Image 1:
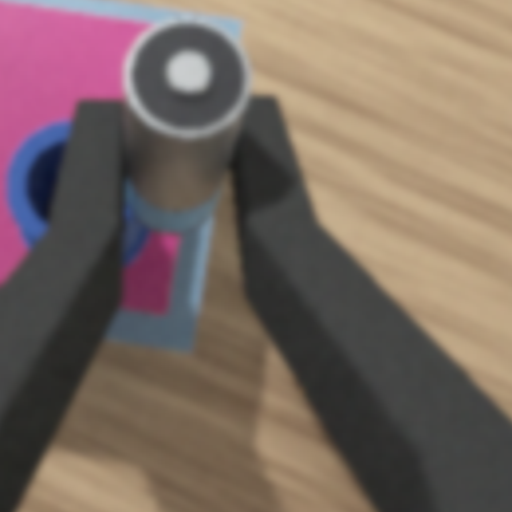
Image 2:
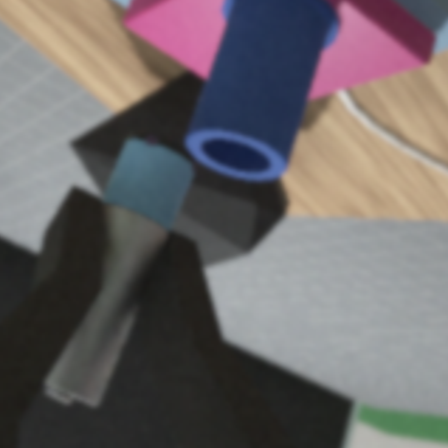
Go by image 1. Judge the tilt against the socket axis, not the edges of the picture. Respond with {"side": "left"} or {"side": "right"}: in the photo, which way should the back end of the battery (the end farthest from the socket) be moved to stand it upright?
{"side": "left"}
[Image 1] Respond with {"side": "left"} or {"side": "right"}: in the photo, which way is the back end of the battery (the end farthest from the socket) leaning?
{"side": "right"}
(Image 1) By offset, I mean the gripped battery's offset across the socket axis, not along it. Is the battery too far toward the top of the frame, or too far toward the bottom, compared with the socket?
Too far toward the bottom
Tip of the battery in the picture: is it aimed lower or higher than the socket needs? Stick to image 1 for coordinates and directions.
lower
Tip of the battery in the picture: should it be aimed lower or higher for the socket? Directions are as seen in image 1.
higher
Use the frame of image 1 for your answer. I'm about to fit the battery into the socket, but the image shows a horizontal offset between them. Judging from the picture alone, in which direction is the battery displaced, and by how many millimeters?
Right, 15.6 mm.
